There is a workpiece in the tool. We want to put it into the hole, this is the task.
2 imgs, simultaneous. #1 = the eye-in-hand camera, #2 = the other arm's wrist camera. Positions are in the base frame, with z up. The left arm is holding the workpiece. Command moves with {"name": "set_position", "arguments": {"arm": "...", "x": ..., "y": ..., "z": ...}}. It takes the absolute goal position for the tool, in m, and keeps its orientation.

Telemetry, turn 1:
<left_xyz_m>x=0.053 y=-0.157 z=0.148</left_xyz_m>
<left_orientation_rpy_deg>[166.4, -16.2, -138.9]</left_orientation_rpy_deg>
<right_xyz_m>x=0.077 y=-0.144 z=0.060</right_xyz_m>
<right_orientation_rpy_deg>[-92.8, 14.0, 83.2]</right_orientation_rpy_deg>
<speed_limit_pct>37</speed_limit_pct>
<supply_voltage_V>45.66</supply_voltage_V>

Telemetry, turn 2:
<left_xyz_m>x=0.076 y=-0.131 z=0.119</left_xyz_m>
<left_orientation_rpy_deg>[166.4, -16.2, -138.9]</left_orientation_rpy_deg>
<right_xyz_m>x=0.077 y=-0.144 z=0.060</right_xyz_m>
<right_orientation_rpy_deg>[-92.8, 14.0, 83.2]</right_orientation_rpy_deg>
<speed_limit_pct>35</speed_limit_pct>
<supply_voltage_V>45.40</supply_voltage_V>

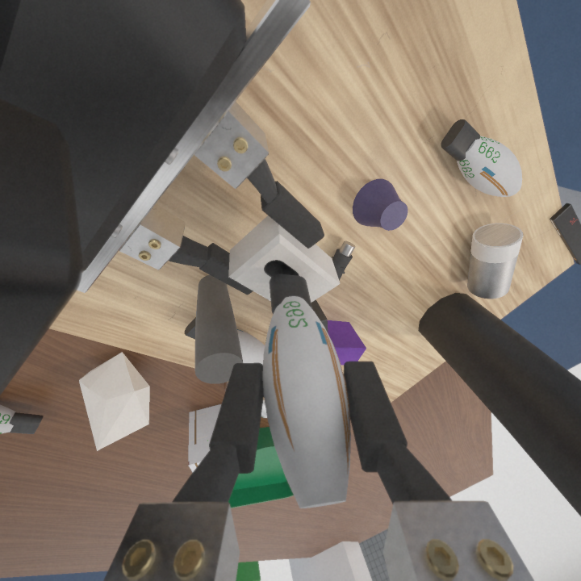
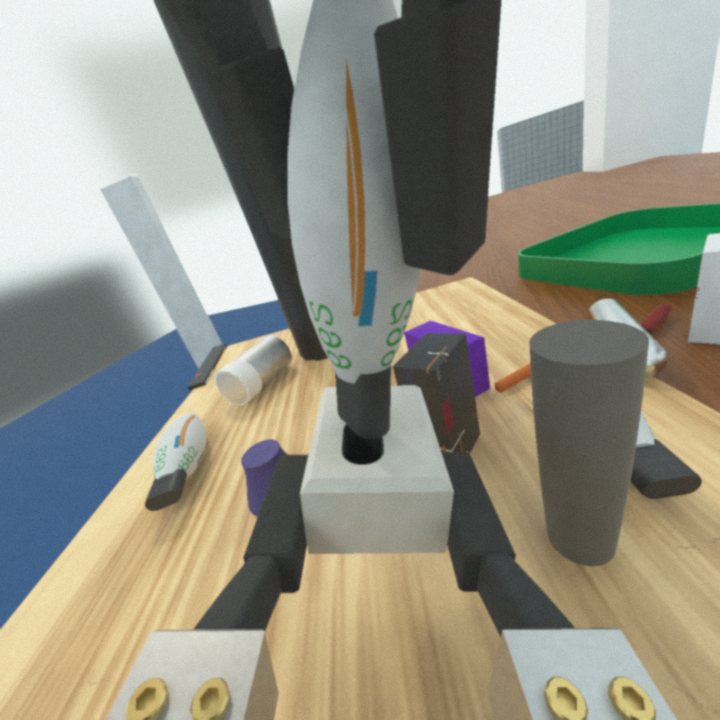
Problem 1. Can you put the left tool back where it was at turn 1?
{"name": "set_position", "arguments": {"arm": "left", "x": 0.053, "y": -0.157, "z": 0.148}}
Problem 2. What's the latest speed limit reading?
35%
